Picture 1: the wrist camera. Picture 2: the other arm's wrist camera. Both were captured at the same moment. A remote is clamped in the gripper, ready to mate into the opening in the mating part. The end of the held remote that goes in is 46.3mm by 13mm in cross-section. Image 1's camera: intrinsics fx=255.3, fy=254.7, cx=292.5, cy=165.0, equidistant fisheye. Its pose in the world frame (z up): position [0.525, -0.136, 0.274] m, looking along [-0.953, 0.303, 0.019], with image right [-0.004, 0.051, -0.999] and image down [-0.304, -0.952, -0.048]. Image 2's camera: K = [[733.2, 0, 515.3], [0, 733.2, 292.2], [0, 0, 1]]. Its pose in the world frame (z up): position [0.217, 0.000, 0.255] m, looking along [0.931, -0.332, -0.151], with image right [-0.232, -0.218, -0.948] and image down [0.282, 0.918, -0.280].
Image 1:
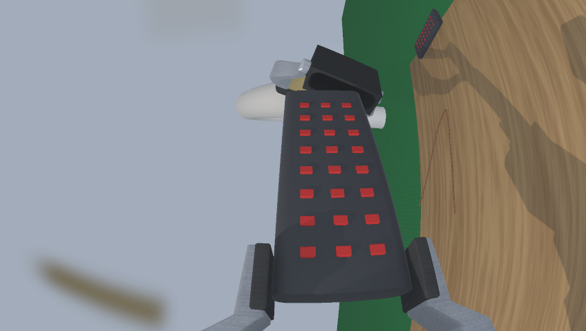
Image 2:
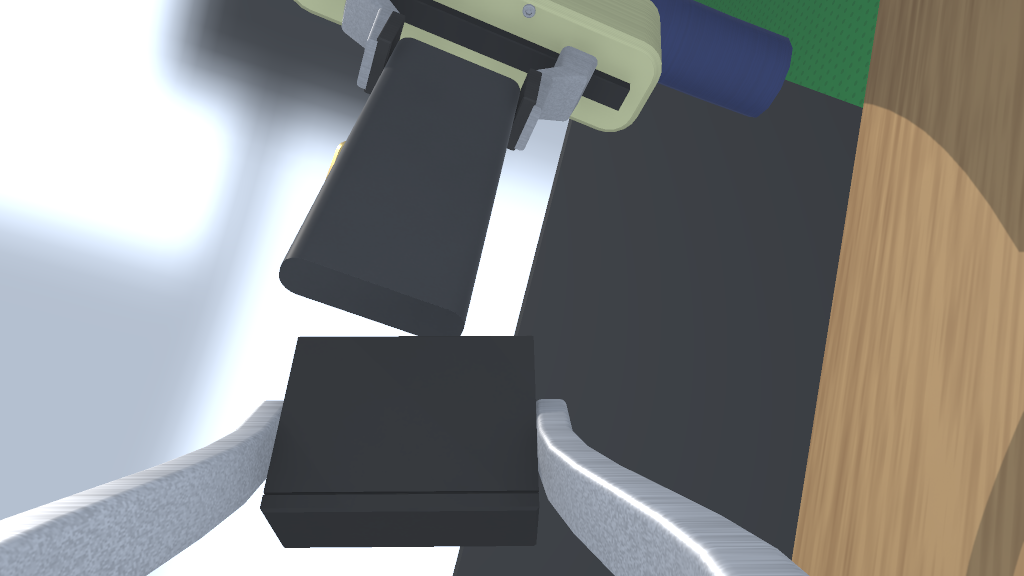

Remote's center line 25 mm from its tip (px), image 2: [397, 236]
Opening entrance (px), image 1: [342, 92]
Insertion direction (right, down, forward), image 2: [0.01, 0.76, -0.64]
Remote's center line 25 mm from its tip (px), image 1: [326, 123]

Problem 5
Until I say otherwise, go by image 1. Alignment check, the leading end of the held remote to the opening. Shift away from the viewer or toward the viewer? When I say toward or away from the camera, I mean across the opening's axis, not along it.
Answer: Away

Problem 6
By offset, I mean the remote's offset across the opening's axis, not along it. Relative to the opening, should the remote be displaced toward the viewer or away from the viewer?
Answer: Away from the viewer
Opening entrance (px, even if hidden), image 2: [420, 359]
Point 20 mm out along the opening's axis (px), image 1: [341, 109]

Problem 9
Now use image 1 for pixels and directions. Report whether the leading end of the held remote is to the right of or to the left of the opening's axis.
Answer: Left

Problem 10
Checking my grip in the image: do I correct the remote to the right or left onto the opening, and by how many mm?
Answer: Right, 12.2 mm
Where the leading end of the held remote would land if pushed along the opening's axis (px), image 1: [324, 85]
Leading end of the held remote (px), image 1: [322, 99]

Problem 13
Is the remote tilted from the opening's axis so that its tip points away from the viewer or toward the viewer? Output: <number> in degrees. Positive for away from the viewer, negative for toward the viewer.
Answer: +3

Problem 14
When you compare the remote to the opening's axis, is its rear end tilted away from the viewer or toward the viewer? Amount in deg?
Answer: 3 degrees toward
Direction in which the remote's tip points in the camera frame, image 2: [-0.12, 0.69, -0.71]
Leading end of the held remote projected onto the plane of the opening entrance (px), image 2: [364, 357]

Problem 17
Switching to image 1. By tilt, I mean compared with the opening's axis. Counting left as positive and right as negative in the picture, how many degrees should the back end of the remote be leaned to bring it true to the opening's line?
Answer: 9°

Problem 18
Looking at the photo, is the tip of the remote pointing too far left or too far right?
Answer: It's pointing too far left.

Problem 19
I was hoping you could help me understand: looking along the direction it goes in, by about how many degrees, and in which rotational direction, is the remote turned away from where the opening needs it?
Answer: 20° counterclockwise

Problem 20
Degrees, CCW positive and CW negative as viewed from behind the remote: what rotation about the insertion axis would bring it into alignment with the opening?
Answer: -20°
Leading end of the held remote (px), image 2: [372, 302]

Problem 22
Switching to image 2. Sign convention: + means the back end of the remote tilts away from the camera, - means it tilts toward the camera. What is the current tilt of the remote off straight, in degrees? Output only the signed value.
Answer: +4

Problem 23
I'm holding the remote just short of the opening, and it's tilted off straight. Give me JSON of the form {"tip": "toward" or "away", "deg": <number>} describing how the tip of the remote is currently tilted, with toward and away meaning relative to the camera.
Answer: {"tip": "toward", "deg": 4}
